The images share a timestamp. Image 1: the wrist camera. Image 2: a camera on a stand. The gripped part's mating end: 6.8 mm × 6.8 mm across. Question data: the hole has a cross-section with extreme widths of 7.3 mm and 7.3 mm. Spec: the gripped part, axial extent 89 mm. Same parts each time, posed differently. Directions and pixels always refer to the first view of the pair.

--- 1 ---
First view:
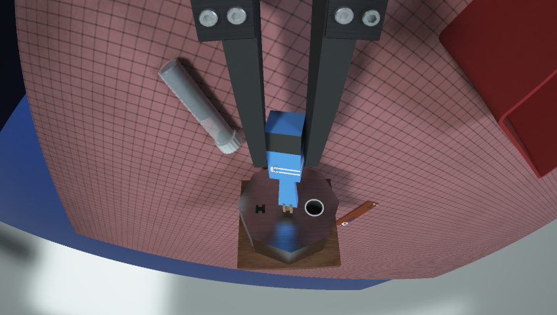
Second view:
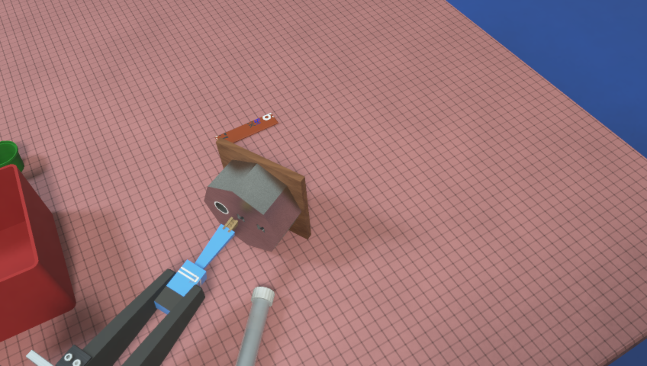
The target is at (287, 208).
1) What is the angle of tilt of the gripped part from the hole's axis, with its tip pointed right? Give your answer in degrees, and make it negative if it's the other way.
+2

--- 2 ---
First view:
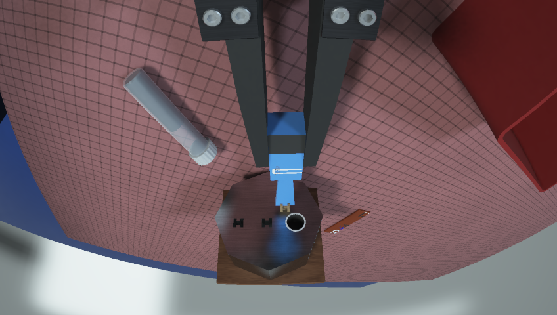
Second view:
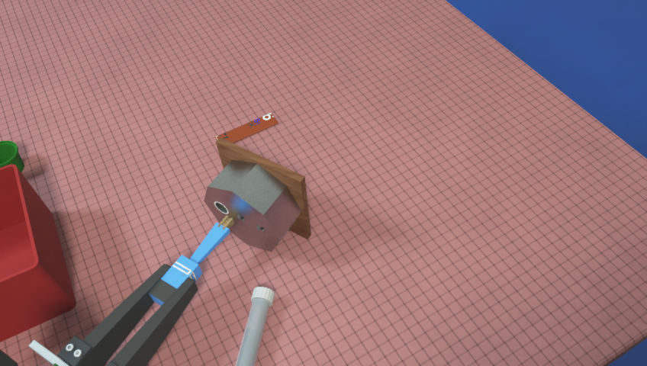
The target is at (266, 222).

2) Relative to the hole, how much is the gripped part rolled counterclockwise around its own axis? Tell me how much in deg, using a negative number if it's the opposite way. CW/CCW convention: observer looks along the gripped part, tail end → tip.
0

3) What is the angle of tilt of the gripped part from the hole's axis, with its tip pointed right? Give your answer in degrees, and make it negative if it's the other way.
0

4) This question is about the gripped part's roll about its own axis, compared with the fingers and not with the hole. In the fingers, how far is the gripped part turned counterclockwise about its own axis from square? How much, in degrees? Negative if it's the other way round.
0

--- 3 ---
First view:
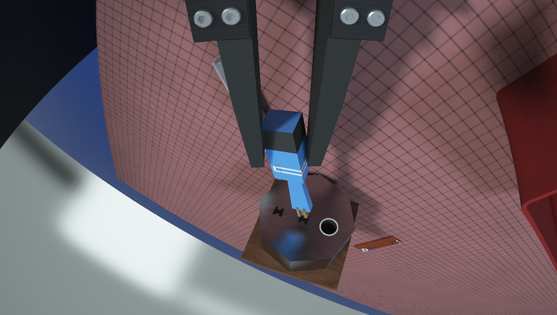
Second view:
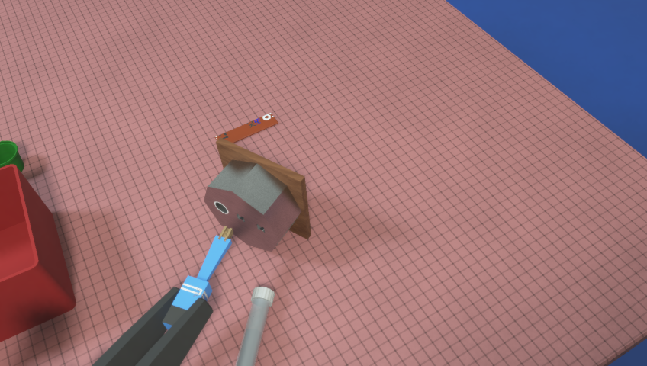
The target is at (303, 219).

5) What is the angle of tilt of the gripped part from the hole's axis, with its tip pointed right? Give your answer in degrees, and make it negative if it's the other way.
+12

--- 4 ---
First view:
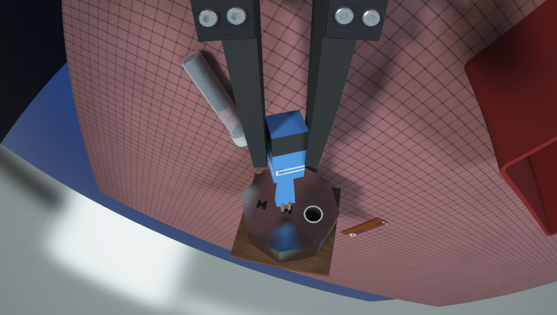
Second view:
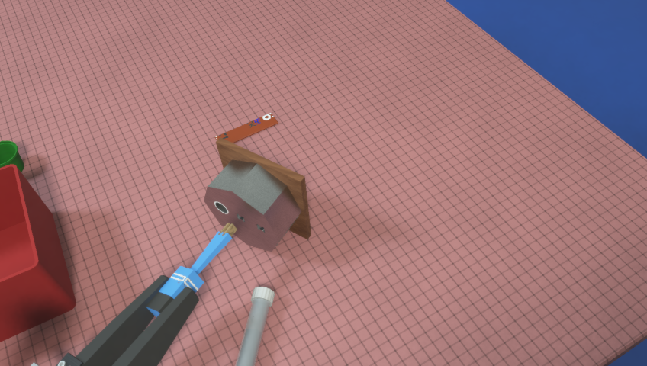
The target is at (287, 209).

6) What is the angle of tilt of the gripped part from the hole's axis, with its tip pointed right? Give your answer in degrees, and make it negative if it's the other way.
0
